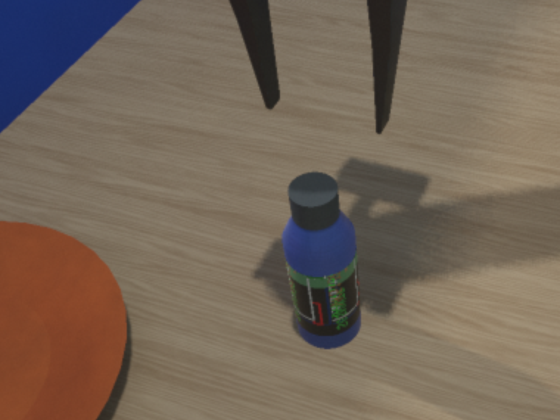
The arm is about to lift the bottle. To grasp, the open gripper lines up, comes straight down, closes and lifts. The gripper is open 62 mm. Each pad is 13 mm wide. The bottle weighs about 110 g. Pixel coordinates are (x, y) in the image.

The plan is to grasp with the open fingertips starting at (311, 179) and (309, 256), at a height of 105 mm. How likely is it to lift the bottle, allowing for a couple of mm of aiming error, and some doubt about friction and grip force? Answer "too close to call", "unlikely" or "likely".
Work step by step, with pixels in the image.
Way in: clear.
The fingers overlap it by 22 mm from their tips.
Width at the pads: 28 mm
Once gripped, the pads press on it about 15° from head-on.
Weight: about 110 g
Center of mass: (323, 270), 3 mm horizontally from the middle of where it's gripped
The pads can hold that.
Answer: likely
